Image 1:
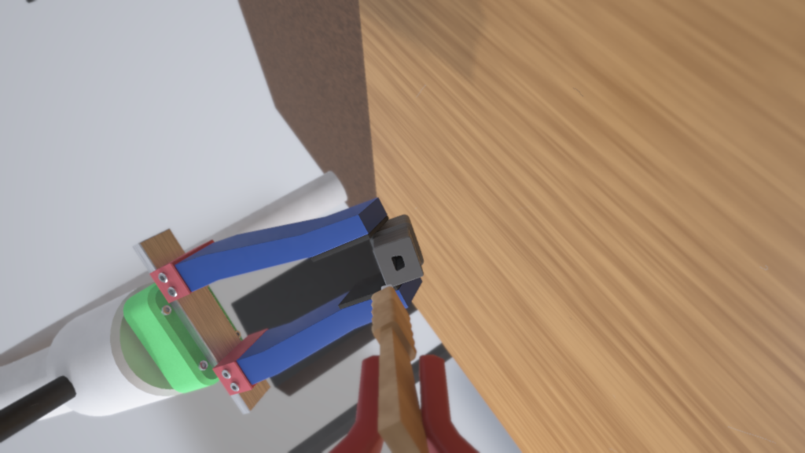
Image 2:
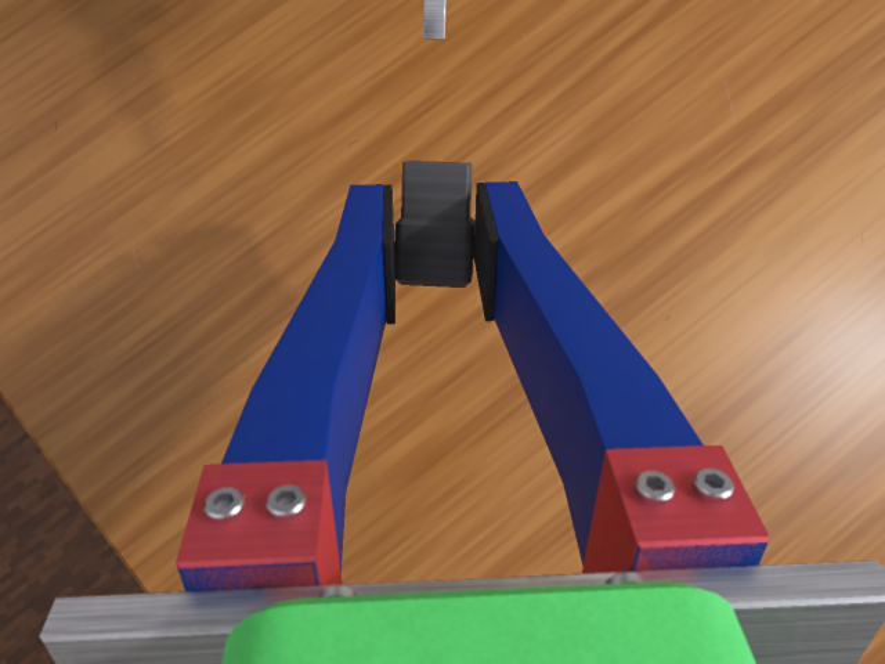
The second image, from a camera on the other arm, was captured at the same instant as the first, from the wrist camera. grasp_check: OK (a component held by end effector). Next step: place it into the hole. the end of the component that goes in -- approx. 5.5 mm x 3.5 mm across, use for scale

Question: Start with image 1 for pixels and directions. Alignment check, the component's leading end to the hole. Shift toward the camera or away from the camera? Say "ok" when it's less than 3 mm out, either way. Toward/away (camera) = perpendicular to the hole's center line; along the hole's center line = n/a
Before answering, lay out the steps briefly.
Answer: Image 1: tip at (389, 291), hole at (398, 262)
Image 2: tip at (433, 39), hole at (438, 162)
Let g be the gap along the axis, d the offset away from image 1's camera, and s the offset to the right in image 1
s ≈ -4.2 mm
In image 1 it looks 8.8 mm out along the axis: 0.33 g + 0.94 d + 0.03 s = 8.8
In image 2 it looks 29.6 mm out along the axis: 1.0 g - 0.01 d + 0.02 s = 29.6
Solving: g = 29.7 mm, d = -0.9 mm
=> ok
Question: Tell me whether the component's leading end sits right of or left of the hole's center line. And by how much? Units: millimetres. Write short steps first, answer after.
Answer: Tip at (389, 291), hole at (398, 262)
Gap along the axis ≈ 29.7 mm
Pushed straight in, it lands at (387, 261)
Its miss has a component of 10.8 px left
Scale that way ≈ 2.59 px/mm
Offset = 10.8 / 2.59 = 4.2 mm
=> left, 4.2 mm
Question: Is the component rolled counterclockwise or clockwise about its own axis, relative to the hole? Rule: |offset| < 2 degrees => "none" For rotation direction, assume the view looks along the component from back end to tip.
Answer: counterclockwise
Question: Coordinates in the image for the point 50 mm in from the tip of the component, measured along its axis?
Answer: (398, 380)
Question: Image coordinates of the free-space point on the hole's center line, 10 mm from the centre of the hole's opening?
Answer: (399, 271)
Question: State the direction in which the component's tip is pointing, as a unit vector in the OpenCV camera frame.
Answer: [-0.07, -0.25, 0.97]
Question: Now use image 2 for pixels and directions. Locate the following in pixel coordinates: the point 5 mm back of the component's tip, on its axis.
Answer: (434, 17)
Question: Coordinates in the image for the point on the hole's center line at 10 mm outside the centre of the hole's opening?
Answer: (440, 122)
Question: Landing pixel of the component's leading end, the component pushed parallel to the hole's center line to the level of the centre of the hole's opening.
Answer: (429, 162)
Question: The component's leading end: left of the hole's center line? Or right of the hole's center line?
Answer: left
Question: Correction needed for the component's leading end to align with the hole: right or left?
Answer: right
